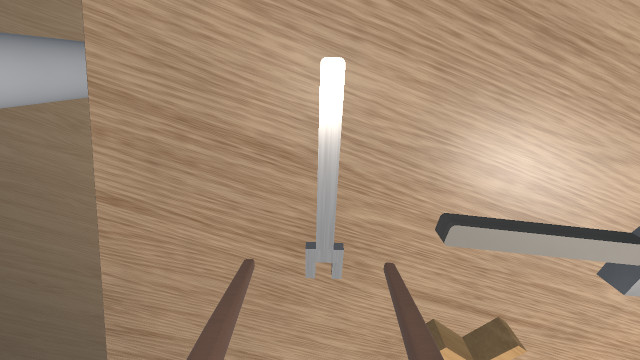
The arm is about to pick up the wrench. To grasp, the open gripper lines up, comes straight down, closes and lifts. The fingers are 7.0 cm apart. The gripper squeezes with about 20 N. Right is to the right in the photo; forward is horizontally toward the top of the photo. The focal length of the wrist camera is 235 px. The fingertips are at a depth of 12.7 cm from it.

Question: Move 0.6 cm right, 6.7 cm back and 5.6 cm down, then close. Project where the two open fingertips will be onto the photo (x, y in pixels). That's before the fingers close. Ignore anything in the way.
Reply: (287, 271) and (366, 274)

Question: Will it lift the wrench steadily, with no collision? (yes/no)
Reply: yes

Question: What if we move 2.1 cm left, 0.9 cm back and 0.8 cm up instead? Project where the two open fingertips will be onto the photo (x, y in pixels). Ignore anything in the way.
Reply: (212, 286) and (345, 290)

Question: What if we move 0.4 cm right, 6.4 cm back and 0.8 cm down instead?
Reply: (274, 323) and (376, 326)
